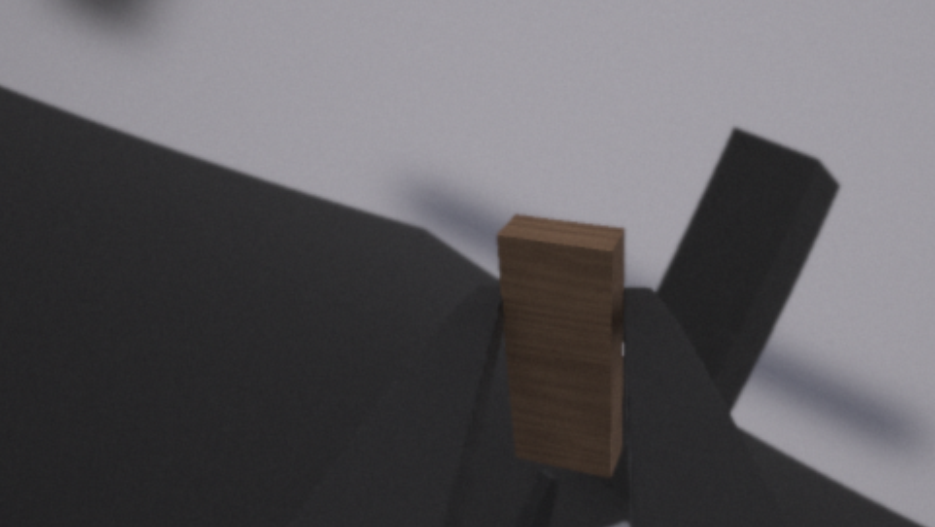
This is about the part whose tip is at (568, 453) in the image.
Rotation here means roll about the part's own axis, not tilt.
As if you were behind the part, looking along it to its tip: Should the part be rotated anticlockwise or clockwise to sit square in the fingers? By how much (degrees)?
15.9° anticlockwise
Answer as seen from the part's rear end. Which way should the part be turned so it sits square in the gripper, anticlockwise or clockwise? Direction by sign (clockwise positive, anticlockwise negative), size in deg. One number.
-15.9
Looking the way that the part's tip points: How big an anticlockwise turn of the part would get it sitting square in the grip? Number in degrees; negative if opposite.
15.9
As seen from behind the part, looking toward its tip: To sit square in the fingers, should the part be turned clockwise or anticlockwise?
Anticlockwise
